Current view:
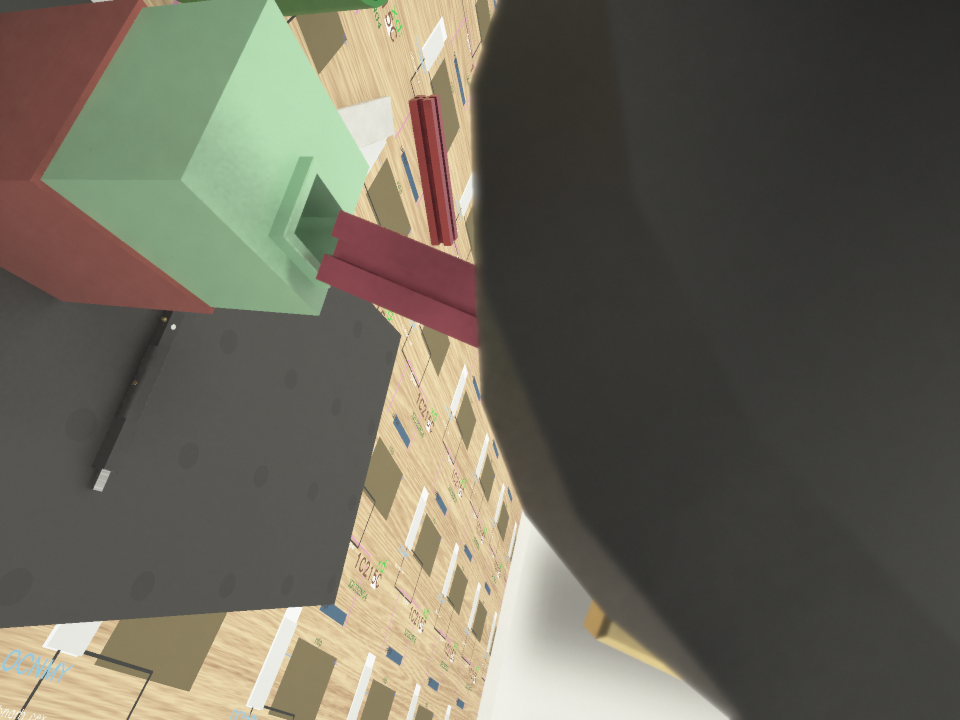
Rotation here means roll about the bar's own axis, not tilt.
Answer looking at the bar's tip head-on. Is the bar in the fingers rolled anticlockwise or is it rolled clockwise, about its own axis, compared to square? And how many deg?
23° clockwise
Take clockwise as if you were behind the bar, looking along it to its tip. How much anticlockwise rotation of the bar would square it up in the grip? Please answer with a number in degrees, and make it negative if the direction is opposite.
-23
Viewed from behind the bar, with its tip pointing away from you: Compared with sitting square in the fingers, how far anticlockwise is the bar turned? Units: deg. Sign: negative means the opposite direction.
23
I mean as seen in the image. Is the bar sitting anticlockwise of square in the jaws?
Yes
